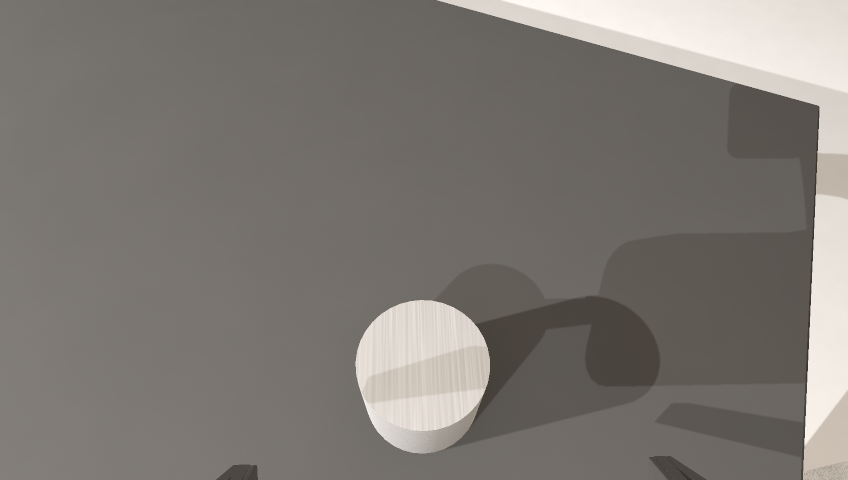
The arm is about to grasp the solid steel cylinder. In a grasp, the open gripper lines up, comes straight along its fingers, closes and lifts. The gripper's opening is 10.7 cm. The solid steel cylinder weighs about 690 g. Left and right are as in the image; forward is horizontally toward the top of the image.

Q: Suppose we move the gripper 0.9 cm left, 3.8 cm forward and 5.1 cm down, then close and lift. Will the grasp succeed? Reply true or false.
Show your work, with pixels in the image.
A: Open fingertips: [288, 389] and [553, 384]
Their height above the table: 2.7 cm
Way in: clear.
The fingers overlap it by 2.3 cm from their tips.
Width at the pads: 5.0 cm
Once gripped, the pads press on it about 5° from head-on.
Weight: about 690 g
Center of mass: [422, 378]
The pads can hold that.
Answer: true

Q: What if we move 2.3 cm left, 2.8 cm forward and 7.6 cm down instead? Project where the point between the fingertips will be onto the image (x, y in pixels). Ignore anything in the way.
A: [387, 428]
